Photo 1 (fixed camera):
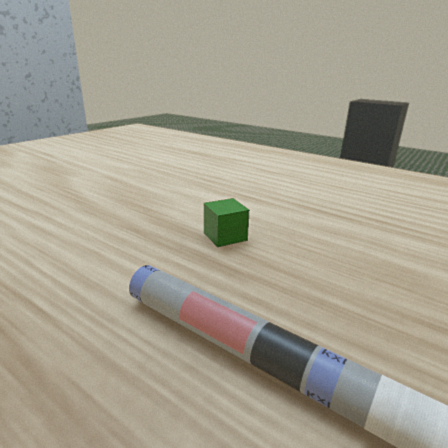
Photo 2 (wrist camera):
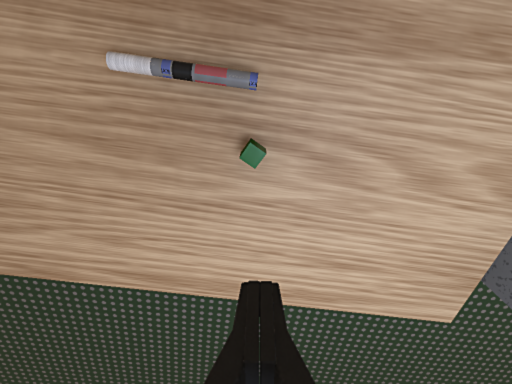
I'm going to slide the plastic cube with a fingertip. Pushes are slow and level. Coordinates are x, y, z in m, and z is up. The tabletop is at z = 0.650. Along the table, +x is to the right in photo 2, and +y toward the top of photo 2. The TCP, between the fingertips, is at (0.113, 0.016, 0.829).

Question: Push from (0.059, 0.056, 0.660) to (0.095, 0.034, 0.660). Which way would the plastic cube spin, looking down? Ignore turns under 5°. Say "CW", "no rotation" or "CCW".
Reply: CCW
